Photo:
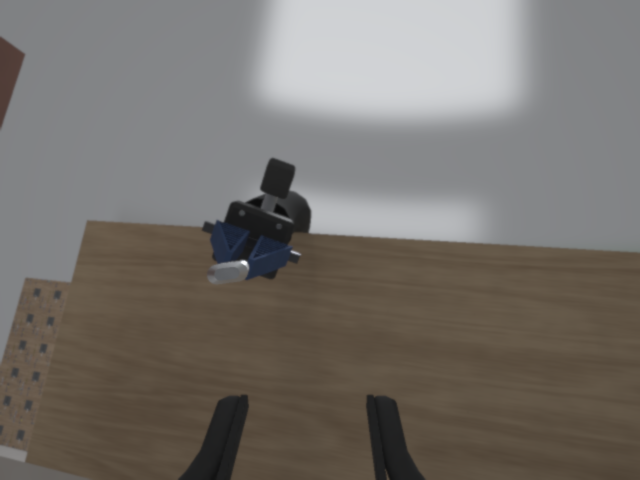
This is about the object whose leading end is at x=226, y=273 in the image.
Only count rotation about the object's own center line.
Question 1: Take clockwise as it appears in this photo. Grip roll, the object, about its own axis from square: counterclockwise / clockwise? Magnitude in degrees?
Counterclockwise, 26.4°
